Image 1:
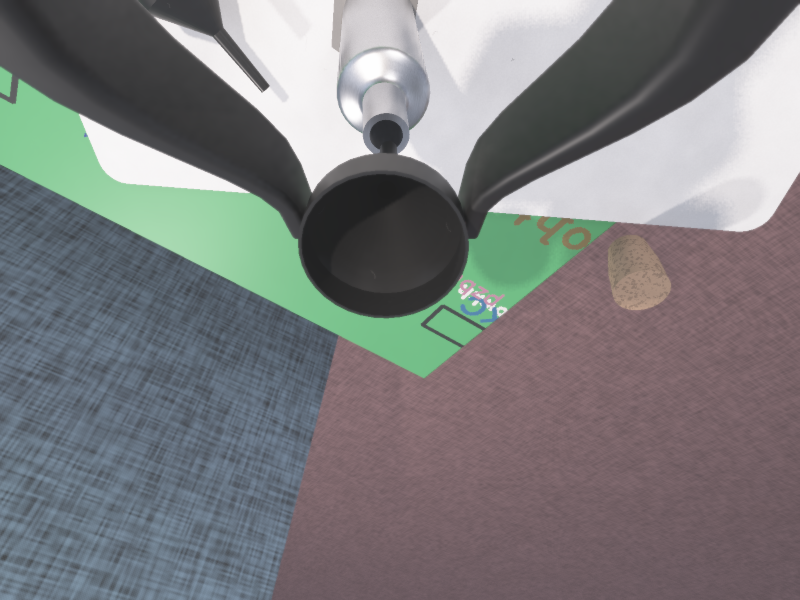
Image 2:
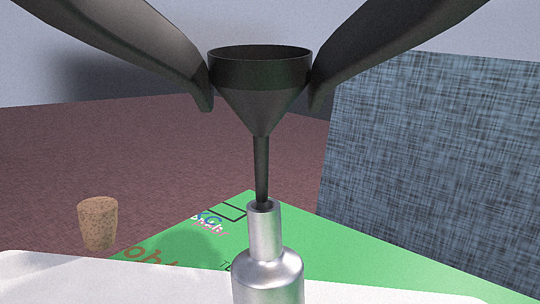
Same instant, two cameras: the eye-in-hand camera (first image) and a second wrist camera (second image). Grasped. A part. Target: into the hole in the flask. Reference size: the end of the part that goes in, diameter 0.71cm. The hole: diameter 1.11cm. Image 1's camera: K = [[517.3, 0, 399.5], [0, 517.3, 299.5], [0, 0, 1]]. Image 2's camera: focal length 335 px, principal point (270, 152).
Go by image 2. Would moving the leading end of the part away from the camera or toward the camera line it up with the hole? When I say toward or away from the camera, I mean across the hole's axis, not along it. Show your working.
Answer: Image 2: leading end at (261, 199), hole at (263, 205)
Image 1: leading end at (388, 149), hole at (386, 135)
Let g be the gap along the axis, d the offset away from image 2's camera, and s the offset to the right in image 2
s ≈ -0.5 mm
In image 2 it looks 2.5 mm out along the axis: 0.9 g + 0.43 d = 2.5
In image 1 it looks 4.3 mm out along the axis: 0.46 g + 0.89 d = 4.3
Solving: g = 0.6 mm, d = 4.5 mm
Final answer: Toward
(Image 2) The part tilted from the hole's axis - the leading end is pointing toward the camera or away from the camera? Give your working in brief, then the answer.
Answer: If it were straight, the part would be seen about 66° from end-on
It's seen about 57° from end-on
Its rear end leans 66 - 57 = 9° toward the camera, so its leading end points away from the camera
Final answer: Away
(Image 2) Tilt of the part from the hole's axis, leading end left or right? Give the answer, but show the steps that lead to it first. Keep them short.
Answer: Leading end at (261, 199)
50 mm back along its center line: (260, 94)
If it were straight, that would be at (254, 90)
The difference has a component of 5.3 px right
At about 2.43 px/mm, that's 5.3 / 2.43 = 2.2 mm
Its rear end leans asin(2.2 / 50) = 3° that way, so its leading end points left
Final answer: Left
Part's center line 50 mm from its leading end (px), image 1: (385, 218)
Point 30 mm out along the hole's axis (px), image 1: (389, 185)
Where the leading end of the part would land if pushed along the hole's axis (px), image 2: (261, 200)
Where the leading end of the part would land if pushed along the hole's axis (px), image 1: (388, 148)
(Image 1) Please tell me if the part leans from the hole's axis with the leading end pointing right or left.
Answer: Right
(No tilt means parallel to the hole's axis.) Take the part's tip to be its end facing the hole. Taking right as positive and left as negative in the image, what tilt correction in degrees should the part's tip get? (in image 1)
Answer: -3°
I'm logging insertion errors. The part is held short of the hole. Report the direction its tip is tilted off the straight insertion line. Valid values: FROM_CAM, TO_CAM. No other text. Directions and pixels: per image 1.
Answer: FROM_CAM
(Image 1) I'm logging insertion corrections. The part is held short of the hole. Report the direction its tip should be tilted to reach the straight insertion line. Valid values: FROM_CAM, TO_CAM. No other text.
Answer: TO_CAM
